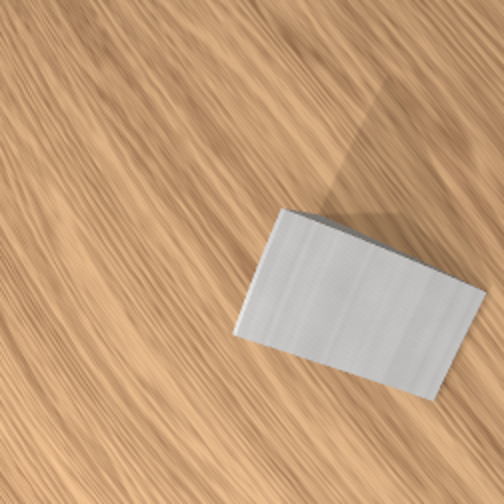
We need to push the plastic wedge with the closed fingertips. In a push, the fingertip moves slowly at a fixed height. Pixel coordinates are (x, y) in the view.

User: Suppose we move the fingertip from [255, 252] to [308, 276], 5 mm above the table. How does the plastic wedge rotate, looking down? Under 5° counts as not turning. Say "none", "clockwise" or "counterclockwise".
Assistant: none
